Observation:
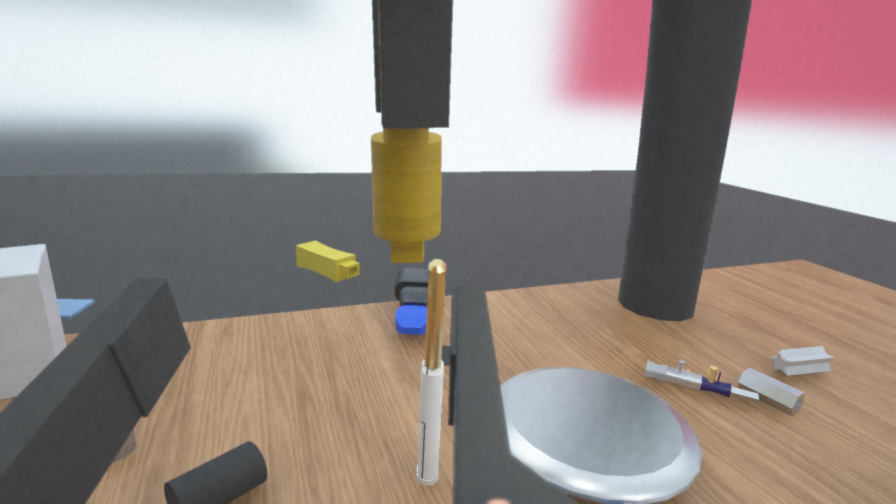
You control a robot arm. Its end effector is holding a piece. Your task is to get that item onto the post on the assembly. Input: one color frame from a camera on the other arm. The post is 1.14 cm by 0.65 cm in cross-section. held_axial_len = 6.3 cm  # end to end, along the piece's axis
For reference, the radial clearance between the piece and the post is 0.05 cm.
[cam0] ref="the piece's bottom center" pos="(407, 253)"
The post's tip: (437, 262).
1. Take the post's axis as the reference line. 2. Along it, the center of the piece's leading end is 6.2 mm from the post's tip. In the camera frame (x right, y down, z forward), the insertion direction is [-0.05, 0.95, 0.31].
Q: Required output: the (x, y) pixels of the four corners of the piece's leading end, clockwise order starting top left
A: (392, 245), (423, 245), (423, 263), (390, 263)
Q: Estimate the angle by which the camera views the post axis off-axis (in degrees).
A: 70.5°
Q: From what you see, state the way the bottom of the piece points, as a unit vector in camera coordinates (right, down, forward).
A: [-0.02, 0.92, 0.39]
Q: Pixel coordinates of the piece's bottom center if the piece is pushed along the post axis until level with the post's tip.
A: (407, 270)
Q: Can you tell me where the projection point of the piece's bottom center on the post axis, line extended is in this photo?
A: (438, 246)
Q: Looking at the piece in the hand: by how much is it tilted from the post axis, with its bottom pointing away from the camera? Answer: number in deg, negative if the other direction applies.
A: 4.5
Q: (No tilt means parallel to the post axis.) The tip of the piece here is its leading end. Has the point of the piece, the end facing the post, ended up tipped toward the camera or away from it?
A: Away from it
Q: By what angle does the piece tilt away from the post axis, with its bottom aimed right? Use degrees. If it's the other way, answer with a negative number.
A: 1.9
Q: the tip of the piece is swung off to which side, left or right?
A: right
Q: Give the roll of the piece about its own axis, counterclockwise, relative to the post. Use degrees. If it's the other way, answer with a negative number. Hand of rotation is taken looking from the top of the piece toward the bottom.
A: 2.9
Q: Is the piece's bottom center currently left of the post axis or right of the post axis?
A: Left
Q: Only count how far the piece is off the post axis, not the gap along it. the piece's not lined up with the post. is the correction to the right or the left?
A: to the right
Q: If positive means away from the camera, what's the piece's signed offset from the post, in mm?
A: -9.3 mm
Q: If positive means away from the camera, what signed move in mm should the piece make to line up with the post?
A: +9.3 mm
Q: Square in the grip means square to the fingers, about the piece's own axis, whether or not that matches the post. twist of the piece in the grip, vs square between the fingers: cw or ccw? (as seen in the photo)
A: cw
